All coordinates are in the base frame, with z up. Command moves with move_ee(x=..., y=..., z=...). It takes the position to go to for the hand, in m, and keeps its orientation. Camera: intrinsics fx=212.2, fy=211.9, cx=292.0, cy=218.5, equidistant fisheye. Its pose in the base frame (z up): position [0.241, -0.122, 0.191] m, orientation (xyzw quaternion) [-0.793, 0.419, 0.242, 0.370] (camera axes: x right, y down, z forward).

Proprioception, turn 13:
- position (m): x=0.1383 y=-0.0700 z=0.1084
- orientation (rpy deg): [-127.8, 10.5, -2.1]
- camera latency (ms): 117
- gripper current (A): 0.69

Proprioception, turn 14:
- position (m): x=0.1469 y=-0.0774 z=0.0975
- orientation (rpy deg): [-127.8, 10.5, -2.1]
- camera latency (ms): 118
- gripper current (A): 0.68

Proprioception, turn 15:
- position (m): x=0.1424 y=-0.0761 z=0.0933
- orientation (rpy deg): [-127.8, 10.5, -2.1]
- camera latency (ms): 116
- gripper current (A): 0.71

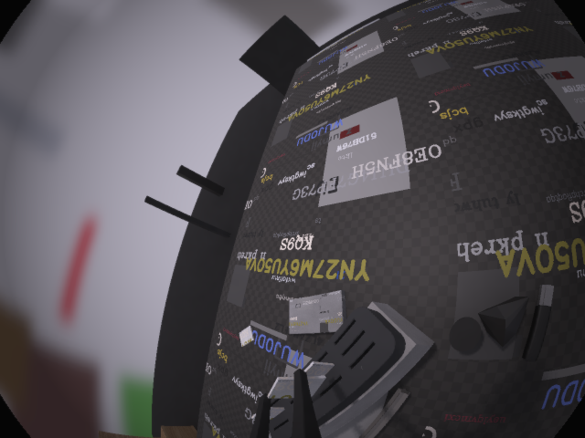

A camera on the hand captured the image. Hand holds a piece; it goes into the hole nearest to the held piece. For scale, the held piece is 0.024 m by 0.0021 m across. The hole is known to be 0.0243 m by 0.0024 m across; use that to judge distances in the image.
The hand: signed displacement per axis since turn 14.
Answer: x=-0.0045 y=0.0013 z=-0.0042
